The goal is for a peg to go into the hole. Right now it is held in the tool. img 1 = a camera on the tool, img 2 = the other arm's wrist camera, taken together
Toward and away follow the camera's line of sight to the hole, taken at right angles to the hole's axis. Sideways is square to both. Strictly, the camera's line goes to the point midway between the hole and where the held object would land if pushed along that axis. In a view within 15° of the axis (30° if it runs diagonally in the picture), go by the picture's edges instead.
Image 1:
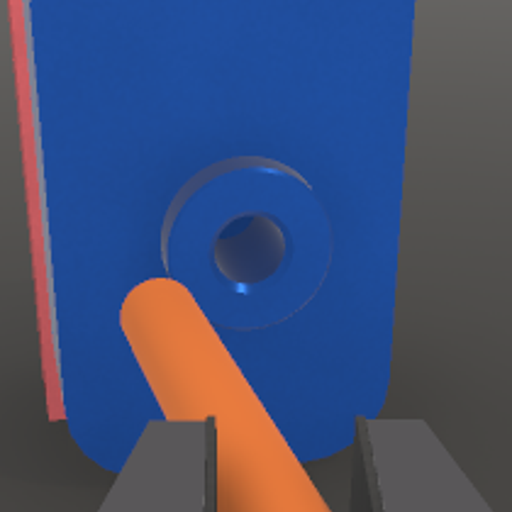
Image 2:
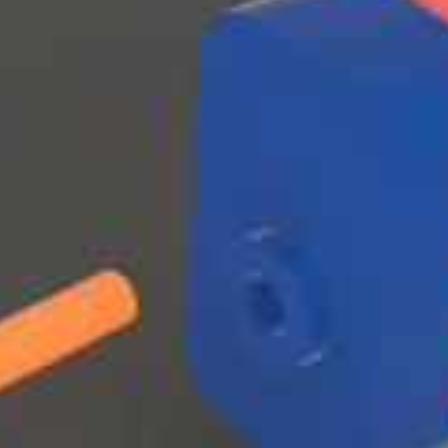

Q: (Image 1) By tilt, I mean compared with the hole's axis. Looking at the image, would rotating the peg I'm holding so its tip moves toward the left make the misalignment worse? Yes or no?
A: Yes
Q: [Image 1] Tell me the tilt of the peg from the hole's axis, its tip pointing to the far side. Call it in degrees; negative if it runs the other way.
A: -2
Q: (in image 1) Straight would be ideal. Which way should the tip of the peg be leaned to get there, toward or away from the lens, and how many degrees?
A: Away from the lens, 2°
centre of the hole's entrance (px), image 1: (251, 252)
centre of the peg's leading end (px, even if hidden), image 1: (155, 310)
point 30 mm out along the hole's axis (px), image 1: (311, 354)
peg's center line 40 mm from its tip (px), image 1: (258, 493)
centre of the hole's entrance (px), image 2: (261, 306)
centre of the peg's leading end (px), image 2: (123, 293)
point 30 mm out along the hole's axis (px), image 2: (98, 378)
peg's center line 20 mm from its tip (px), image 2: (18, 346)
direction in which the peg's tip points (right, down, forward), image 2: [0.72, -0.44, 0.54]
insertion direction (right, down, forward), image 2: [0.77, -0.39, 0.50]
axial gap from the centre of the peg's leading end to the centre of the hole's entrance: 15.3 mm
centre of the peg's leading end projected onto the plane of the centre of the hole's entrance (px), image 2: (204, 260)
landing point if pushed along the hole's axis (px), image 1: (138, 261)
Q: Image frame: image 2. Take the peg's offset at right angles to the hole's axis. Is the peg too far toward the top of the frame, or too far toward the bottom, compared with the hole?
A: Too far toward the top
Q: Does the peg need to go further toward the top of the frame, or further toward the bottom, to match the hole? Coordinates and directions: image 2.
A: Further toward the bottom
